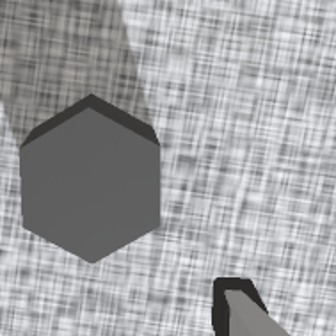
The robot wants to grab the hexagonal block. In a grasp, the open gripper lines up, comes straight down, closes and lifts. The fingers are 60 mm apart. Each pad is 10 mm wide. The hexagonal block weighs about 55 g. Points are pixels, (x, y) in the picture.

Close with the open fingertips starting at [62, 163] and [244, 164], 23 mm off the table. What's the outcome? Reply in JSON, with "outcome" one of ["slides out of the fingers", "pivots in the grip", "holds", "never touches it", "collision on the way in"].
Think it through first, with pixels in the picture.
Way in: a finger hits the hexagonal block at [56, 190].
Answer: {"outcome": "collision on the way in"}
